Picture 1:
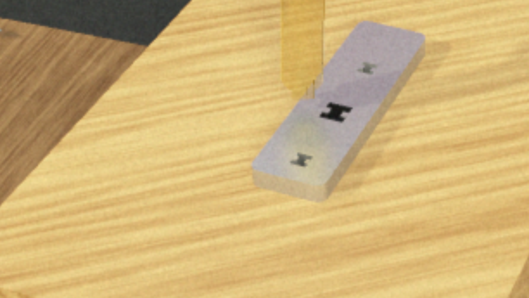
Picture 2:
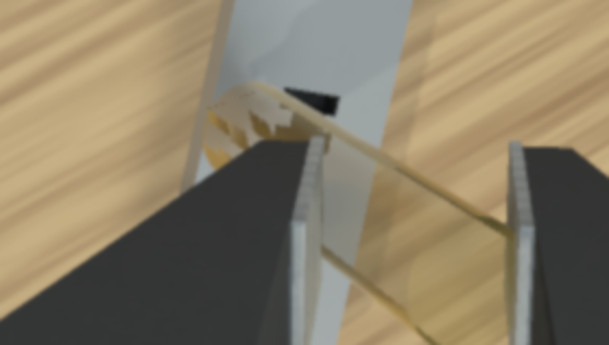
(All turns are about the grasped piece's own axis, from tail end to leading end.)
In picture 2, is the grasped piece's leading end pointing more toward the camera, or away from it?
away
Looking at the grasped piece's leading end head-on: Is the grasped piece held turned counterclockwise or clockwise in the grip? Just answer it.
clockwise
